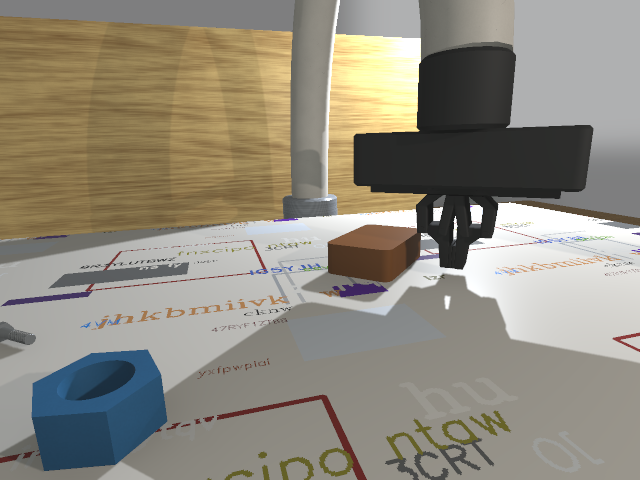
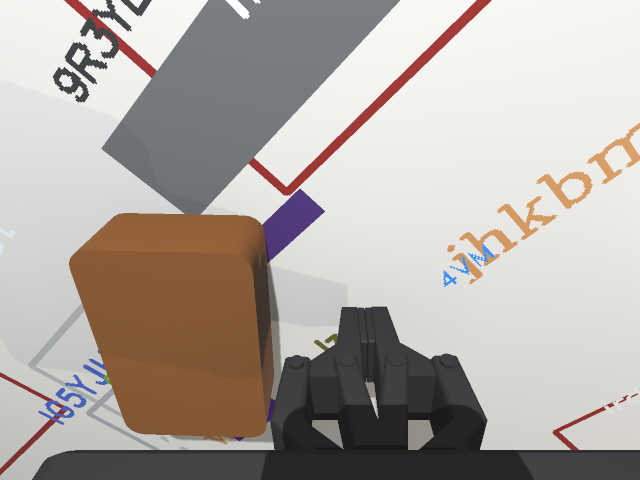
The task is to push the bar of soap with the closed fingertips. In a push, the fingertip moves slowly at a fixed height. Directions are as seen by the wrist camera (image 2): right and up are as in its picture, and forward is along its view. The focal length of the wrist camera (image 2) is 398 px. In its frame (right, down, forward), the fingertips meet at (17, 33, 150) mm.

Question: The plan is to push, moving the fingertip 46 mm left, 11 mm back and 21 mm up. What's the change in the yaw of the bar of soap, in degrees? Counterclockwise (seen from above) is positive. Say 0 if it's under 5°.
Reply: 22
